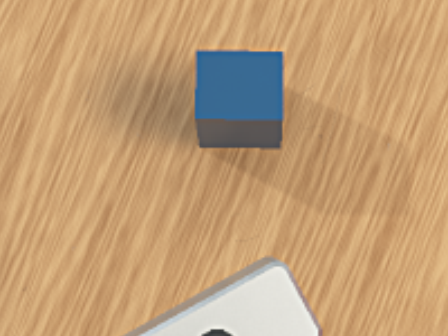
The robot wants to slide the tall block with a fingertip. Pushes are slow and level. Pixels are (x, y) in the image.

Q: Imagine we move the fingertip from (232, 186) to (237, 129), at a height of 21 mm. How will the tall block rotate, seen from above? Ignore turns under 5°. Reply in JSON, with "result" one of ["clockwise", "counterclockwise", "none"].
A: {"result": "none"}
